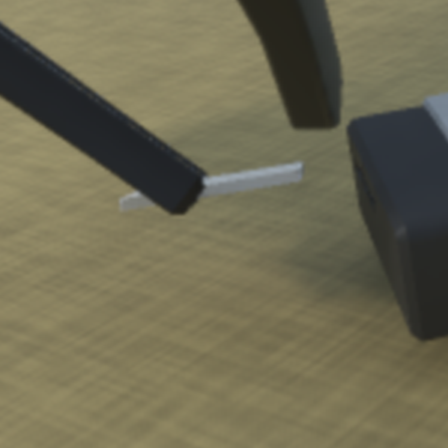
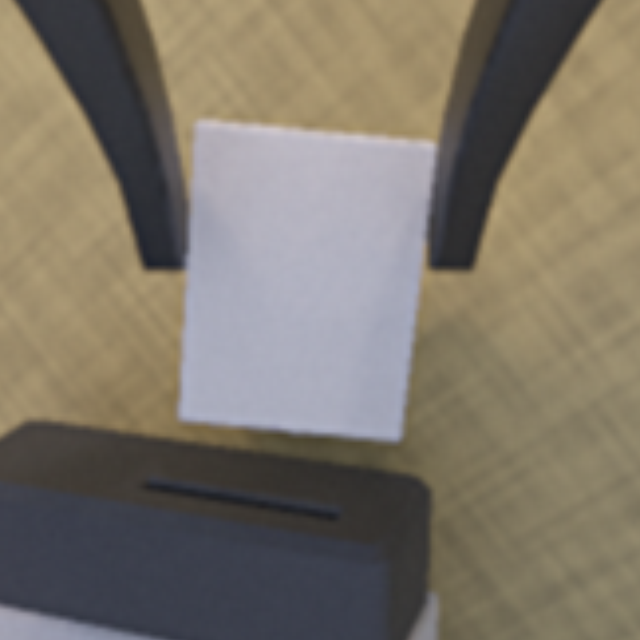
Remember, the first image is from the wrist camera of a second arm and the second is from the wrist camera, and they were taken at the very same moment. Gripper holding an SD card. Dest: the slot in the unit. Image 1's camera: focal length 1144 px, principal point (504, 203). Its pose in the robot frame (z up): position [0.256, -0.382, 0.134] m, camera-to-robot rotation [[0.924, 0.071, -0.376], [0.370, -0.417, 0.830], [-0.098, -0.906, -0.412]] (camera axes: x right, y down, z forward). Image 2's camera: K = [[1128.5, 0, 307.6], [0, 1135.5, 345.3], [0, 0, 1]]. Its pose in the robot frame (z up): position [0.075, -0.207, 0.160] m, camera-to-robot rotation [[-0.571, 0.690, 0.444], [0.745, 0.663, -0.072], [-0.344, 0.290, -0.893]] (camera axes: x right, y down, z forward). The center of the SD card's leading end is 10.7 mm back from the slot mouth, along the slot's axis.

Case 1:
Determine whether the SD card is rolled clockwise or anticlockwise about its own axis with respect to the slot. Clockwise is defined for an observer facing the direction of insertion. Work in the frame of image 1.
Anticlockwise
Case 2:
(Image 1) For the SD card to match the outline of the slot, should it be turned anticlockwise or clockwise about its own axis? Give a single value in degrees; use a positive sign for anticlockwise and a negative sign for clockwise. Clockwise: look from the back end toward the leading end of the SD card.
-18
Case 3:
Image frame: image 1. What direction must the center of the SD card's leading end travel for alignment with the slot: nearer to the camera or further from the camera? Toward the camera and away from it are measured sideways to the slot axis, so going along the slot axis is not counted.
Nearer
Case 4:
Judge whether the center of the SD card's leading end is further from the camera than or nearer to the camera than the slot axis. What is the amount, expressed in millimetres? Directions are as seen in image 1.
6 mm further
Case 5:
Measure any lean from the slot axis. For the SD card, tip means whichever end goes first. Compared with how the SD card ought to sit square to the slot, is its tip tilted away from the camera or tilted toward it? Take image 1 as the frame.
Toward it
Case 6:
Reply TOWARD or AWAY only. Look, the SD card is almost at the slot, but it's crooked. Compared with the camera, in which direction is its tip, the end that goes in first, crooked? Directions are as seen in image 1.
TOWARD
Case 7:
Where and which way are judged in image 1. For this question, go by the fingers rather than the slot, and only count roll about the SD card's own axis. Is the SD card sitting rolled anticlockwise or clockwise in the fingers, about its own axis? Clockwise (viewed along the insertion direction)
Clockwise
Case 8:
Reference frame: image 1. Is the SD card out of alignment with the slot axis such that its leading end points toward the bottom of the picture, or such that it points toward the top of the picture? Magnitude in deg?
2° down
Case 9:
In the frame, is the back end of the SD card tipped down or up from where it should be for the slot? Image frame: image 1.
up
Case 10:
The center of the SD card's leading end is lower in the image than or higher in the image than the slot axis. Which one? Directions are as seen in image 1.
Higher
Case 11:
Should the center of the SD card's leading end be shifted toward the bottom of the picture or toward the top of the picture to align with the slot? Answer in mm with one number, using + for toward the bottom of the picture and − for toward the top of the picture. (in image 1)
5
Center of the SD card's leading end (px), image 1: (302, 171)
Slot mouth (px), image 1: (364, 184)
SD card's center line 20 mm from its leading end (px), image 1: (196, 188)
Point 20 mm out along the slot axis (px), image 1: (258, 205)
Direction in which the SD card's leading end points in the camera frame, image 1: [0.98, -0.17, 0.12]
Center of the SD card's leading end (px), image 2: (290, 427)
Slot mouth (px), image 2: (238, 497)
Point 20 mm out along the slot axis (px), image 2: (234, 332)
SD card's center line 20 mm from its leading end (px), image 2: (305, 249)
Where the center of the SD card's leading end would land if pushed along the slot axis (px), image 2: (290, 515)
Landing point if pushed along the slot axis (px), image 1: (356, 160)
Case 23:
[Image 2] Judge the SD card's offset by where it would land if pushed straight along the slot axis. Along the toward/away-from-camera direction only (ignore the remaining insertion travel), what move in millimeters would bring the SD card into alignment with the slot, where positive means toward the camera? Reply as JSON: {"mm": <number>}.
{"mm": -5}
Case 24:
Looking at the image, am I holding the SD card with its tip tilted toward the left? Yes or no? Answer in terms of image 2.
Yes
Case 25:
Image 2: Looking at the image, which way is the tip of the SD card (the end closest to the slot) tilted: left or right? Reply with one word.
left
